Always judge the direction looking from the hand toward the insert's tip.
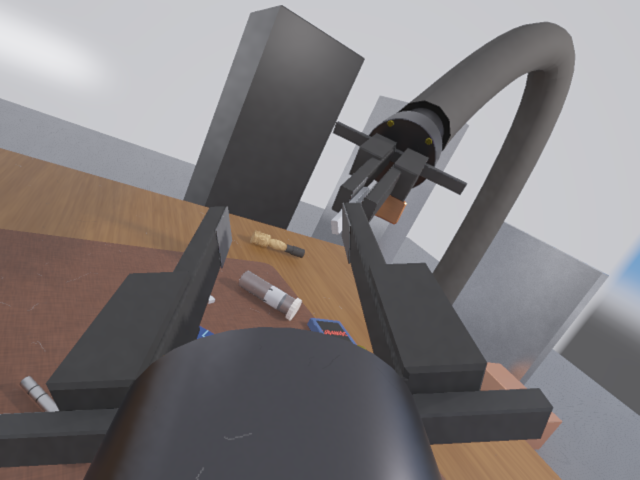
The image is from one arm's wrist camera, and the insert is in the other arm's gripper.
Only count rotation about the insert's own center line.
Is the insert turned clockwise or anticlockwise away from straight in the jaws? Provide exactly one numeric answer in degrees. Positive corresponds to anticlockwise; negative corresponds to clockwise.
-26
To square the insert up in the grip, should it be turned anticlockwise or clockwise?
anticlockwise
